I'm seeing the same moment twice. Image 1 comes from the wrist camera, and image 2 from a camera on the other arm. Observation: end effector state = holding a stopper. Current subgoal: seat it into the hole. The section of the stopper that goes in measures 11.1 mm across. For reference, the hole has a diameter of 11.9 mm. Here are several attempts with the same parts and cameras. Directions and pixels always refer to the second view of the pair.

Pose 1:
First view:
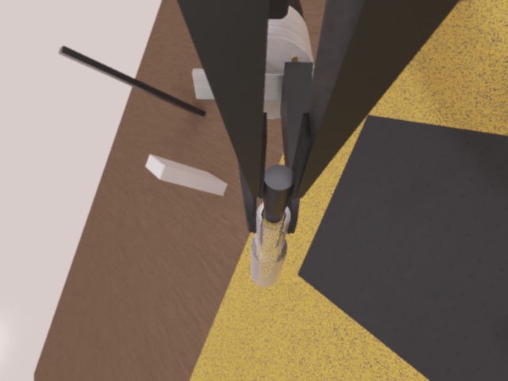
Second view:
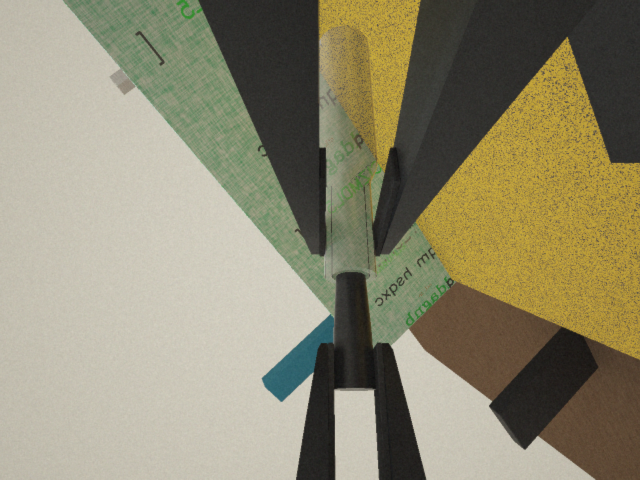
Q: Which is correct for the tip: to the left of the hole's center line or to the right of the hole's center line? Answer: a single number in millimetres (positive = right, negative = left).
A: 0.0
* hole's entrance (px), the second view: (350, 276)

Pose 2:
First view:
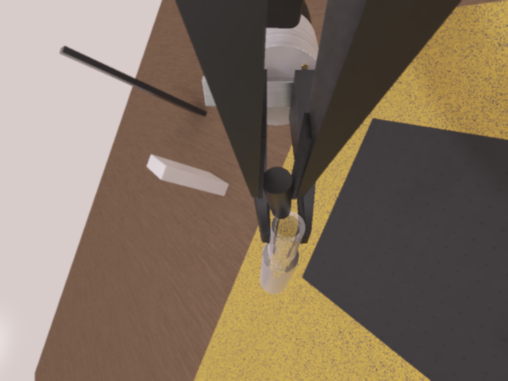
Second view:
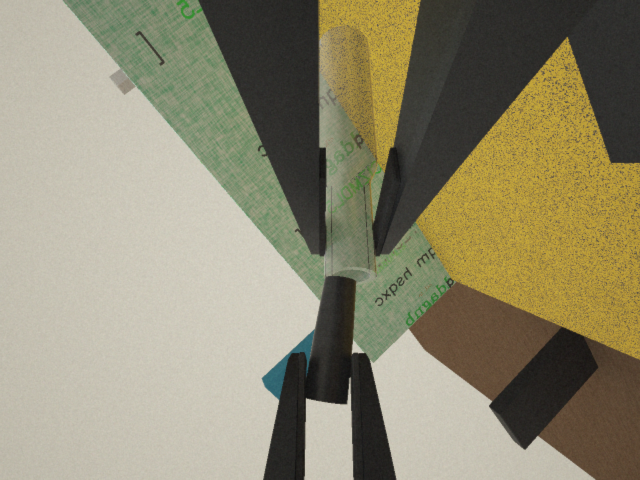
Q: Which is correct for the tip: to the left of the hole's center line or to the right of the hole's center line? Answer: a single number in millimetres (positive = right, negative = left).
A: -3.1
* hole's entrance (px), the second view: (350, 276)

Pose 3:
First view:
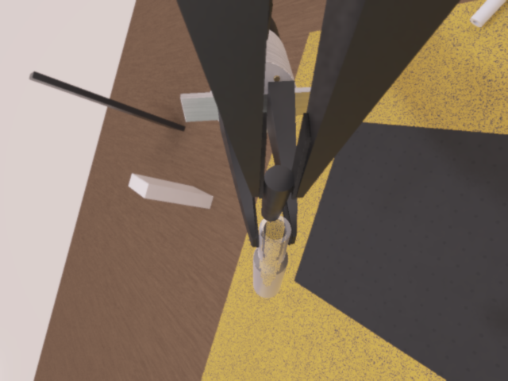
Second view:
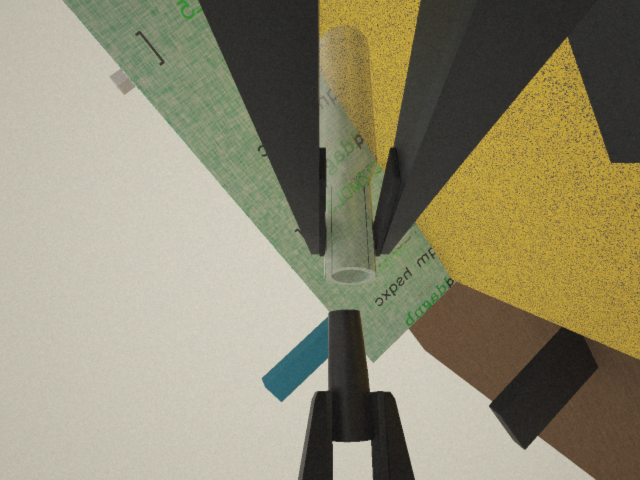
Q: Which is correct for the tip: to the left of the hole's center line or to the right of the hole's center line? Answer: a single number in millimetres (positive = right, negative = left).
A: -2.3
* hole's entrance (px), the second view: (350, 276)
